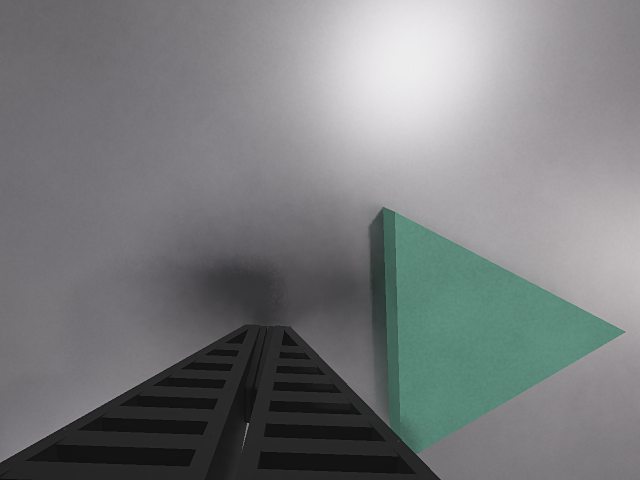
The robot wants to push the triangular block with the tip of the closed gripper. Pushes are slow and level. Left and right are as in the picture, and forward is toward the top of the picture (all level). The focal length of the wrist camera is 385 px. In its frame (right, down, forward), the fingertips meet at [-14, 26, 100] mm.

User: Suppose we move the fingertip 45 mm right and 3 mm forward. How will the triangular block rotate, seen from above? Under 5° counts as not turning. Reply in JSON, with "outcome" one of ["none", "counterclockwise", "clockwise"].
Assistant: {"outcome": "none"}
